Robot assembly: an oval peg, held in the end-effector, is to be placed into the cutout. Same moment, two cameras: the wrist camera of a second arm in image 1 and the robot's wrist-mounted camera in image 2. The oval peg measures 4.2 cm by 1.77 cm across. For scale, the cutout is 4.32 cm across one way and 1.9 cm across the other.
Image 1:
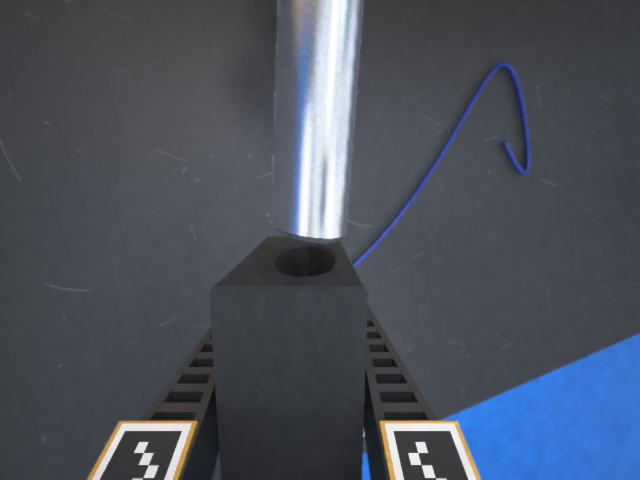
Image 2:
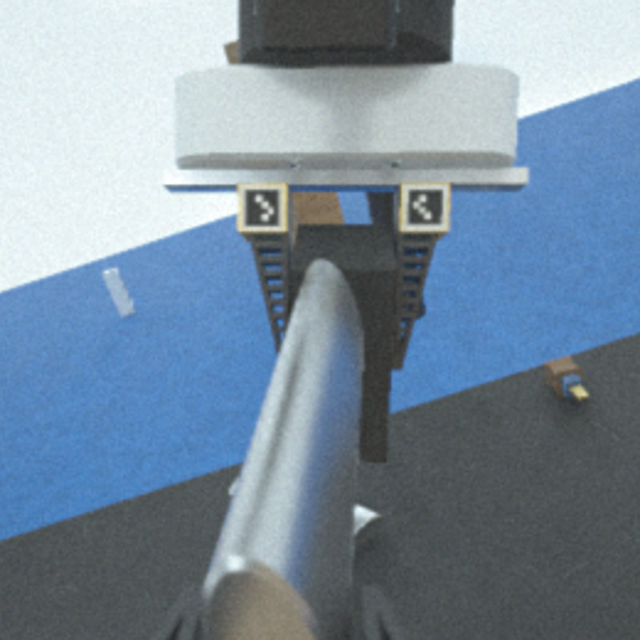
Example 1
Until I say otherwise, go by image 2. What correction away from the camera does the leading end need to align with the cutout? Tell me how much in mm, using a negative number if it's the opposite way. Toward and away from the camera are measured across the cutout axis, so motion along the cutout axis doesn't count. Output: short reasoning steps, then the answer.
Image 2: leading end at (333, 324), cutout at (333, 356)
Image 1: leading end at (304, 229), cutout at (305, 256)
Let g be the gap along the axis, d the offset away from image 2's camera, and s the offset to the right in image 2
s ≈ -0.2 mm
In image 2 it looks -10.1 mm out along the axis: 0.38 g + 0.92 d = -10.1
In image 1 it looks 7.1 mm out along the axis: 0.97 g + 0.22 d + 0.01 s = 7.1
Solving: g = 10.8 mm, d = -15.4 mm
Final answer: 15.4
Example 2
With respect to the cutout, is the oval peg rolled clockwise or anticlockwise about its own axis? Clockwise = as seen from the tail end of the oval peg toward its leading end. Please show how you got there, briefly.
Across its leading end, its midline runs from (310, 328) to (356, 319)
Matched to the cutout, that would run from (309, 323) to (357, 324)
So it's rolled about 13° anticlockwise
Final answer: anticlockwise
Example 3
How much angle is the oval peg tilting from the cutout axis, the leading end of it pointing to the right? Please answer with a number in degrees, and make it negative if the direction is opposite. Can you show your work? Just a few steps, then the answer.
Leading end at (333, 324)
50 mm back along its center line: (321, 392)
If it were straight, that would be at (333, 392)
The difference has a component of 11.0 px to the left
At about 3.94 px/mm, that's 11.0 / 3.94 = 2.8 mm
Its tail end leans asin(2.8 / 50) = 3° that way, so its leading end points to the right
Final answer: 3
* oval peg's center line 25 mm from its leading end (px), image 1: (309, 130)
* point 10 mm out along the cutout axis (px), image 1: (305, 225)
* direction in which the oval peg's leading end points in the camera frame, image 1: [-0.06, 0.99, 0.16]
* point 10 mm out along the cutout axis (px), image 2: (333, 368)
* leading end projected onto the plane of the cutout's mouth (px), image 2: (333, 312)
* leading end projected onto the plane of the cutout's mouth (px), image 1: (305, 269)
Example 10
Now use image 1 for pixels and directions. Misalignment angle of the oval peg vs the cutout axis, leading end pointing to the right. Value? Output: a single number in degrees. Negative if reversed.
-3
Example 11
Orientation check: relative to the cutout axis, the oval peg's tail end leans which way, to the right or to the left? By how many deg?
3 degrees right
